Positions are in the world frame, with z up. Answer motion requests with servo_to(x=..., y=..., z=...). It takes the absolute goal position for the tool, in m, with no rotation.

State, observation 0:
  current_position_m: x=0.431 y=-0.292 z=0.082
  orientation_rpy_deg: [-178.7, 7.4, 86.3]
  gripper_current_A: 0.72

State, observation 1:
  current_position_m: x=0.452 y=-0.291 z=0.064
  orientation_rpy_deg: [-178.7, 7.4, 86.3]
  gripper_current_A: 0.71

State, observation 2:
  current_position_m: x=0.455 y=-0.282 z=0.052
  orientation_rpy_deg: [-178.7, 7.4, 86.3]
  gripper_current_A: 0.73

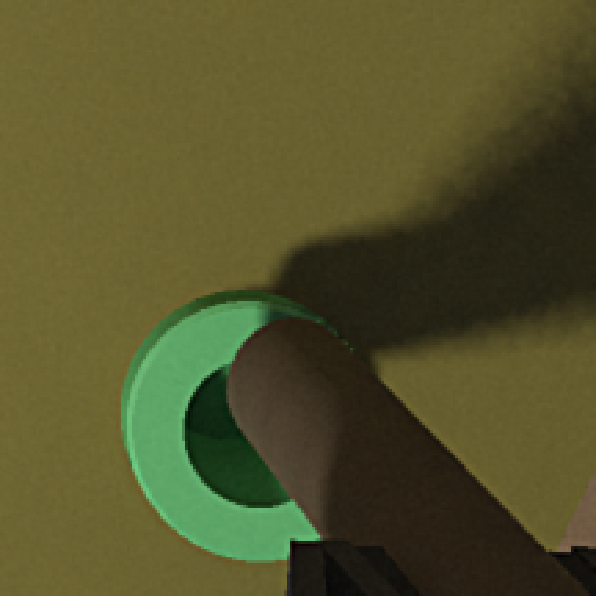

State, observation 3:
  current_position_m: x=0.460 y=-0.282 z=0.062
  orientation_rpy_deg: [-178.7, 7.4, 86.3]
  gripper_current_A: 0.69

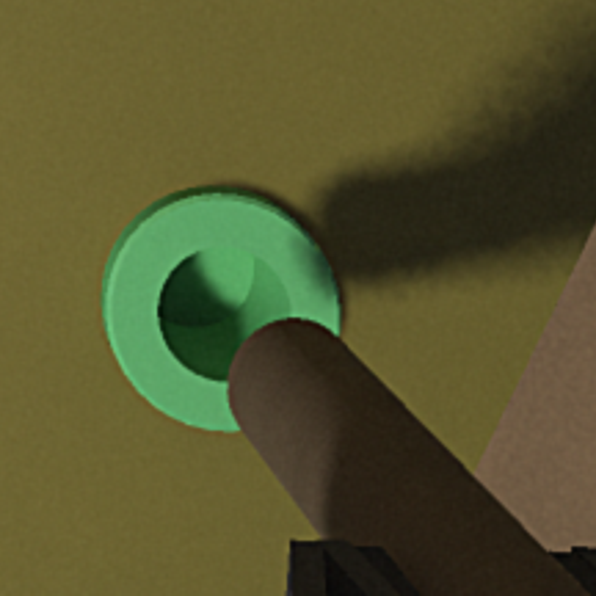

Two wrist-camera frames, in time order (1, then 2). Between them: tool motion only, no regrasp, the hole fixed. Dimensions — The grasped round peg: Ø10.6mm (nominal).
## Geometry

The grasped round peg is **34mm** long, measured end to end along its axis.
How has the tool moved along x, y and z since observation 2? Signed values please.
x=0.005 y=0.000 z=0.010
